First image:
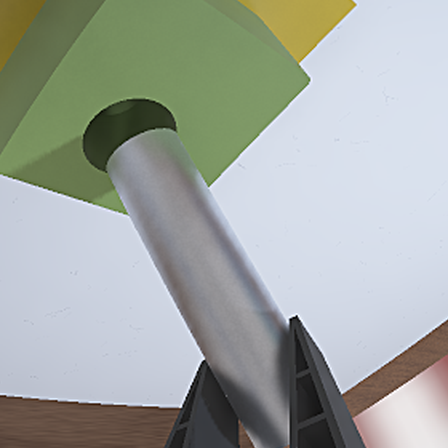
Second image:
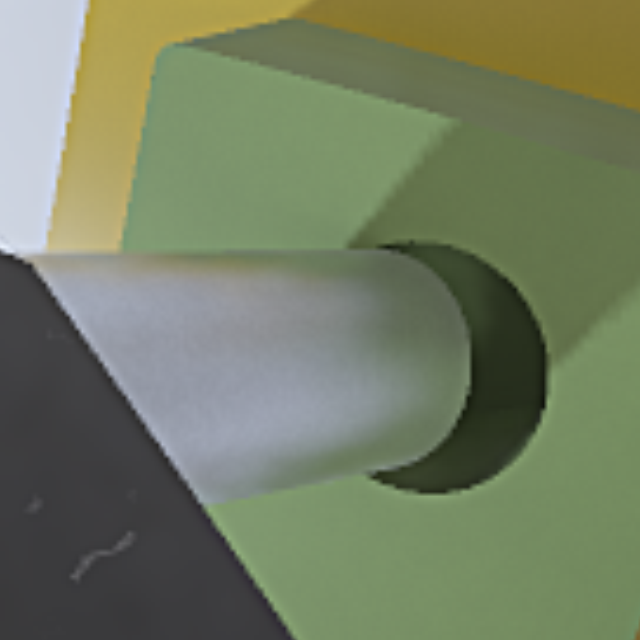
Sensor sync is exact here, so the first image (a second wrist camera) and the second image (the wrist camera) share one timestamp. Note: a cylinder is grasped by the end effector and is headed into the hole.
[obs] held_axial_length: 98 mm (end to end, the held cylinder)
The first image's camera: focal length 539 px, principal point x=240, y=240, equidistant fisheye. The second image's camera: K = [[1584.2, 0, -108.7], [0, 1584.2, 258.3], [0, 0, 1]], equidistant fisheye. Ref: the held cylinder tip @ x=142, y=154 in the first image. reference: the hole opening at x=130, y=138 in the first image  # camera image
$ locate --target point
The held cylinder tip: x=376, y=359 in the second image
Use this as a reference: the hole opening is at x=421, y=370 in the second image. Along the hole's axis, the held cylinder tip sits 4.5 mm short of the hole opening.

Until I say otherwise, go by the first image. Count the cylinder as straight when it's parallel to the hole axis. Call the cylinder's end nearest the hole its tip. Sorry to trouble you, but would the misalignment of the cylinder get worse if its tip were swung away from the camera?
No
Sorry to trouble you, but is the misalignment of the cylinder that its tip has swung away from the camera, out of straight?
No
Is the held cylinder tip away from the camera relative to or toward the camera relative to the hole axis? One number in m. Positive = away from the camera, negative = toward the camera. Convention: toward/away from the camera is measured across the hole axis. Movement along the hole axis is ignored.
0.0044
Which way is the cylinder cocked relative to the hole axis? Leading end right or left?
left
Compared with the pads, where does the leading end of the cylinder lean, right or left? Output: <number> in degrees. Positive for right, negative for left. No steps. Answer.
-5
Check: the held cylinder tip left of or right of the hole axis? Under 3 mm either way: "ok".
ok
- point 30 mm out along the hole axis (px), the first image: x=153, y=204
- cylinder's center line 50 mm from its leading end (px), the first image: x=217, y=289
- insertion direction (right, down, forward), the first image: [-0.36, -0.74, 0.57]
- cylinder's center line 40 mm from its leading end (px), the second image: x=154, y=382
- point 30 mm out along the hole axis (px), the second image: x=348, y=450
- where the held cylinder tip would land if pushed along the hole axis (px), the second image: x=387, y=349
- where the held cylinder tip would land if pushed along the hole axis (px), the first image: x=139, y=145
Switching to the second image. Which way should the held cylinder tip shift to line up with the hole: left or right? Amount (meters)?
right, 0.0045 m
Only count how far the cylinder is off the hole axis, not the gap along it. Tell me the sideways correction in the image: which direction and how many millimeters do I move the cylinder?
Right, 4.5 mm
